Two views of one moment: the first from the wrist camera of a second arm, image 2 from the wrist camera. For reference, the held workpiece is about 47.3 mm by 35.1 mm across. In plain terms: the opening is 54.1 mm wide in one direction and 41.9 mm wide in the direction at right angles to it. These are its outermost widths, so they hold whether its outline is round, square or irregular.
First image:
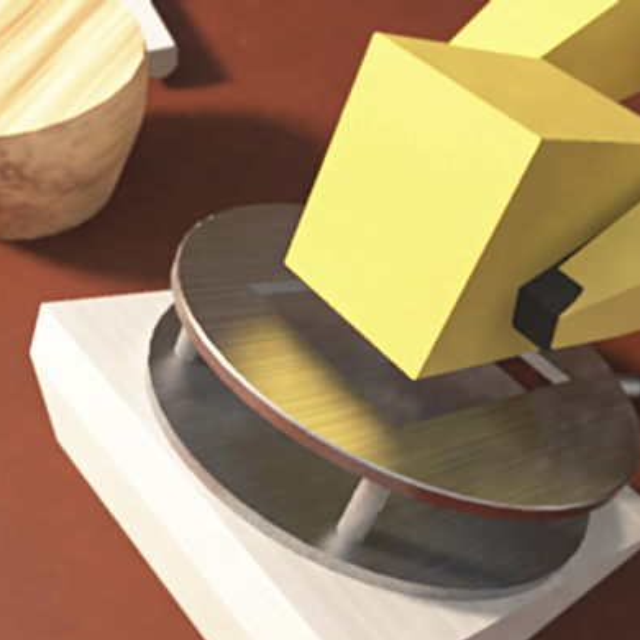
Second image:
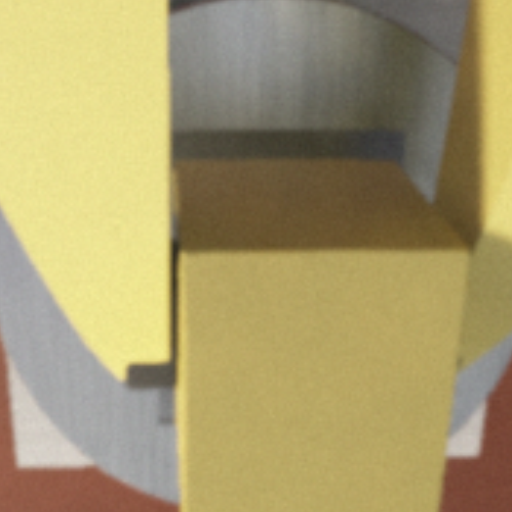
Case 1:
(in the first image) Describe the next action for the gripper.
It's lined up and straight, so guide it straight in.
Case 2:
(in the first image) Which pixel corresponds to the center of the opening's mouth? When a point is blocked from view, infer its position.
(415, 333)
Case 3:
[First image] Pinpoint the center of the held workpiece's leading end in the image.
(430, 306)
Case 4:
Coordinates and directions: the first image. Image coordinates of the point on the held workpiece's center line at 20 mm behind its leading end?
(477, 213)
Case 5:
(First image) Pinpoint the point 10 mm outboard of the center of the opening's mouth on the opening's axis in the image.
(437, 291)
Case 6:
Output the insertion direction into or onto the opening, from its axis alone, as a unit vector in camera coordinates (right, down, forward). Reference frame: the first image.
[-0.34, 0.77, 0.54]
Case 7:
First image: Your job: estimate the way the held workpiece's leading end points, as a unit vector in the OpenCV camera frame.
[-0.33, 0.77, 0.54]
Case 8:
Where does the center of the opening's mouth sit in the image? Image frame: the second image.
(277, 284)
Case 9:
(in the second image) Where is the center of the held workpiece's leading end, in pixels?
(281, 298)
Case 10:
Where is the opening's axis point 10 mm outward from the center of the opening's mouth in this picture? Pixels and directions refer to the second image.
(284, 306)
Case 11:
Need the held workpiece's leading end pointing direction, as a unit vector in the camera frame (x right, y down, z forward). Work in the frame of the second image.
[0.00, -0.47, 0.88]
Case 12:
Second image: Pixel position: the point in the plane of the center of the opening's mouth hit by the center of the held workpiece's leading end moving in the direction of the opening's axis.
(277, 283)
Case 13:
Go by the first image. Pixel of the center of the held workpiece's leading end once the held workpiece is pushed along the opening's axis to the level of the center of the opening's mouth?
(416, 333)
